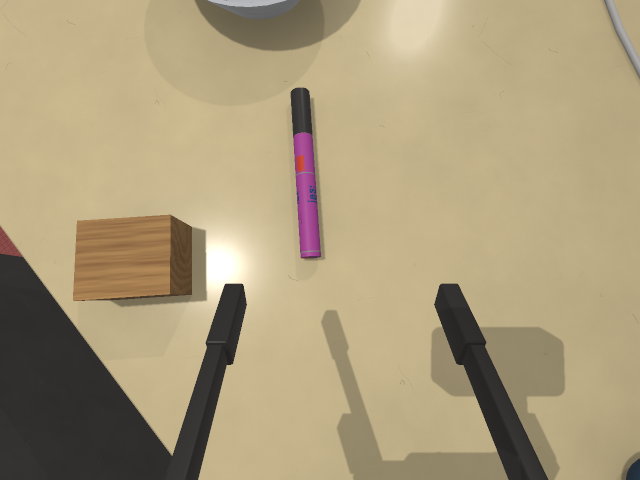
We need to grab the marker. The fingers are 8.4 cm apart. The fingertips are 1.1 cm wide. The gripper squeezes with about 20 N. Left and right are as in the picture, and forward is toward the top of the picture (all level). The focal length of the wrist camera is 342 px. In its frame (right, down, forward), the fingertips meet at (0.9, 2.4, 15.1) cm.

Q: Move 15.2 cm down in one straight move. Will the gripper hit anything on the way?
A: Yes.
